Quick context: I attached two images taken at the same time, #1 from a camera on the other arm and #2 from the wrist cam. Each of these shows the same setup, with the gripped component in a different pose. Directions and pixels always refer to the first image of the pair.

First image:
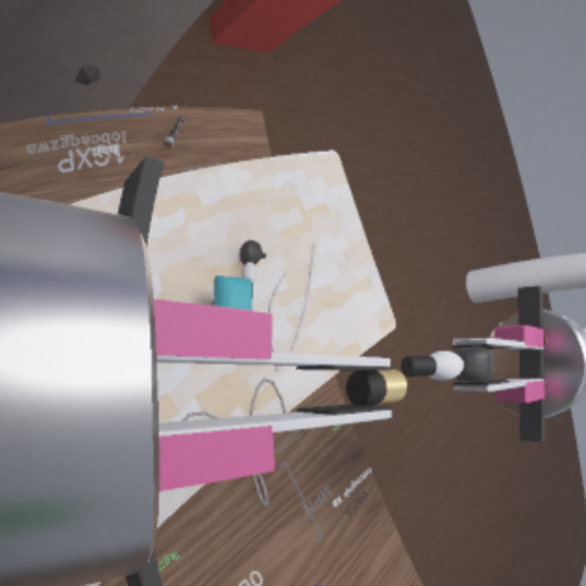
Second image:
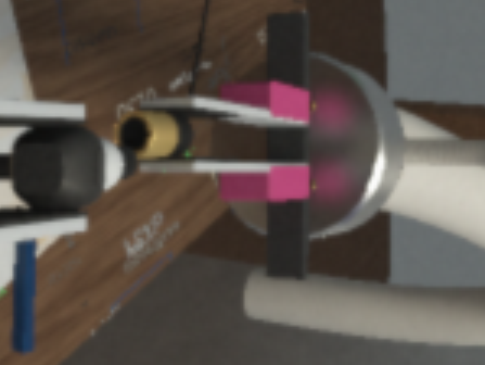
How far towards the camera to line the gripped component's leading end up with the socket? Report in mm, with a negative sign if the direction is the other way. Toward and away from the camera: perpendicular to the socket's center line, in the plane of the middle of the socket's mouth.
-1.9

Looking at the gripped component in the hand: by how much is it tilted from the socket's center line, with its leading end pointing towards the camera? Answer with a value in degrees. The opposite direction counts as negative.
-15
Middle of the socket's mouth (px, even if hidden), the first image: (394, 385)
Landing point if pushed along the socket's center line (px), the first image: (396, 366)

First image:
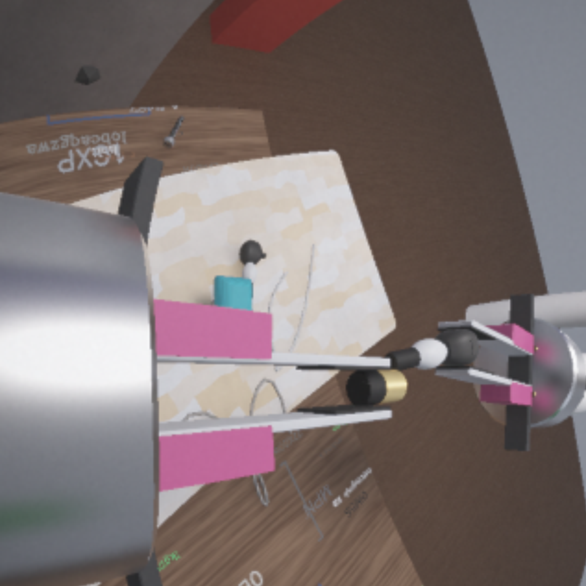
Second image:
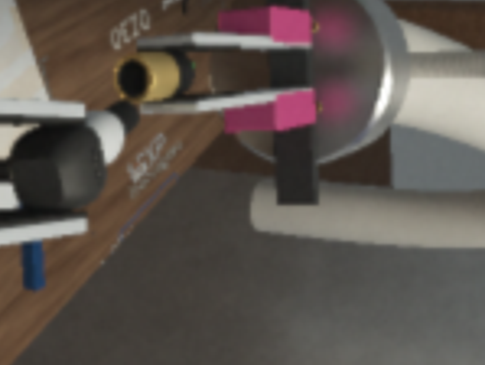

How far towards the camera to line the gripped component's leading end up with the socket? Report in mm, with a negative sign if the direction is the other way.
2.5

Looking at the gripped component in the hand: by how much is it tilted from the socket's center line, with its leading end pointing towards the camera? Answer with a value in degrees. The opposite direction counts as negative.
-13
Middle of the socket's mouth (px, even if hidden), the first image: (394, 385)
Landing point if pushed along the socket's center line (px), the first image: (388, 362)

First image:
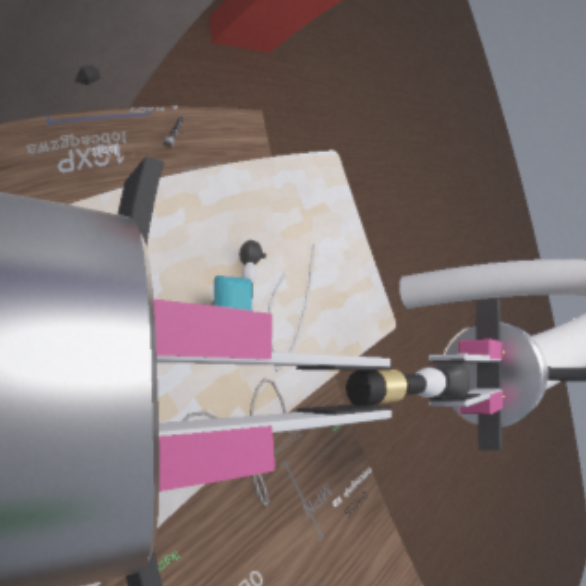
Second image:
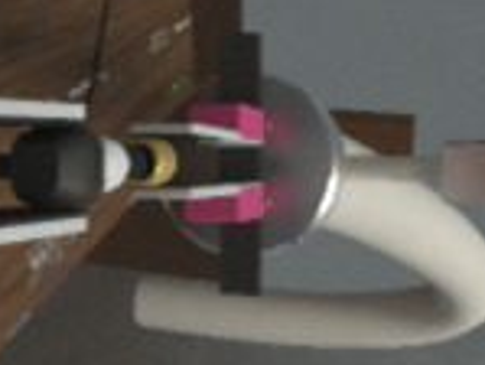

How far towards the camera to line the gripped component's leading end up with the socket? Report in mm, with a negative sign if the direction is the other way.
-0.2

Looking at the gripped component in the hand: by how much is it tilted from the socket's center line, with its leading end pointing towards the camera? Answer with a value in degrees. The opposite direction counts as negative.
0
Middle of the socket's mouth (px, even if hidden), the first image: (394, 385)
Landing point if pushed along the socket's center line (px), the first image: (394, 385)

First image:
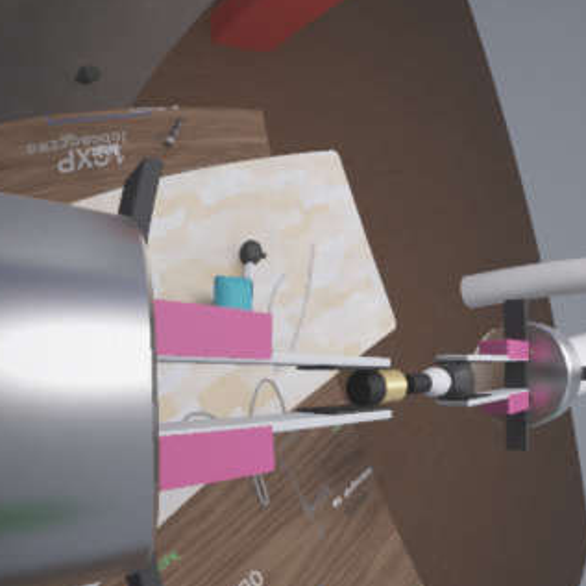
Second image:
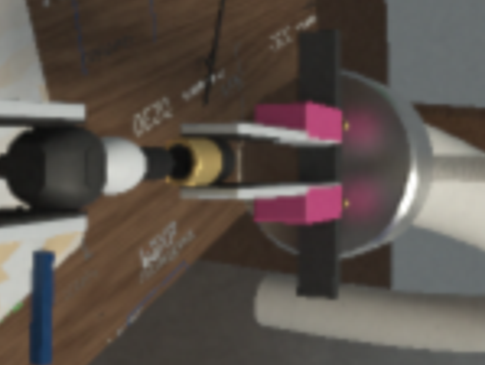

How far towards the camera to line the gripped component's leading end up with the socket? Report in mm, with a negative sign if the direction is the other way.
0.0

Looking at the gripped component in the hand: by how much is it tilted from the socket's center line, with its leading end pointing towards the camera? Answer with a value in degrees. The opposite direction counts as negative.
0
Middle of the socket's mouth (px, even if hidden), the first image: (394, 385)
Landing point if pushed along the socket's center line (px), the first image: (394, 385)

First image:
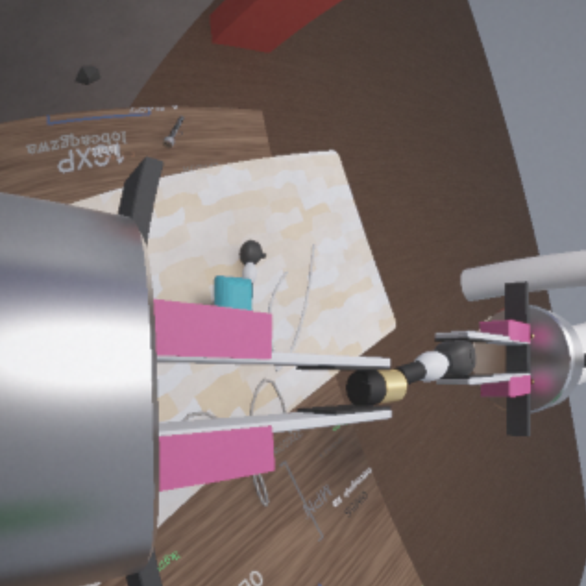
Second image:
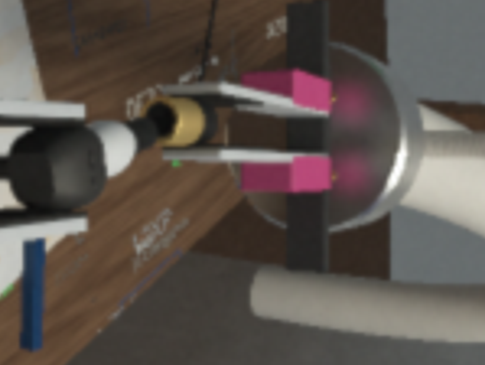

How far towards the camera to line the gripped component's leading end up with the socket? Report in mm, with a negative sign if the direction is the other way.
1.3

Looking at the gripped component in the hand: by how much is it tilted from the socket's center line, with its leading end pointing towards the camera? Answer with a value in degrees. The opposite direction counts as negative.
-7
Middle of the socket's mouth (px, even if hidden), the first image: (394, 385)
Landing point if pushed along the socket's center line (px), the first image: (391, 377)

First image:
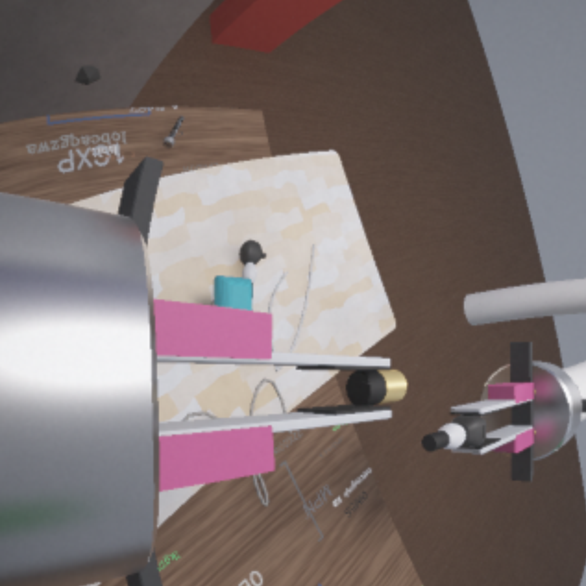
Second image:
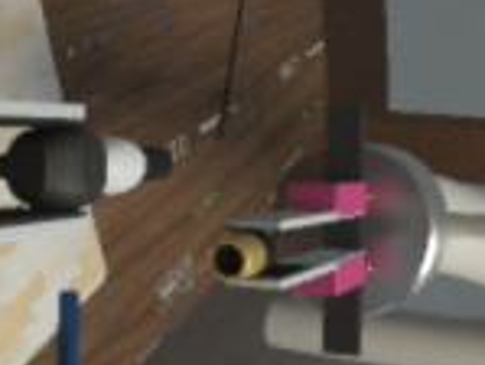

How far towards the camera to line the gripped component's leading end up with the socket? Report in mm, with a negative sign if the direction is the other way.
10.9

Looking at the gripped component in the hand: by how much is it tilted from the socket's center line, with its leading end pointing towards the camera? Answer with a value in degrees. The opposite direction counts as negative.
0
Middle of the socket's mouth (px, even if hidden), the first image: (394, 385)
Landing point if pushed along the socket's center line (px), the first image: (389, 455)
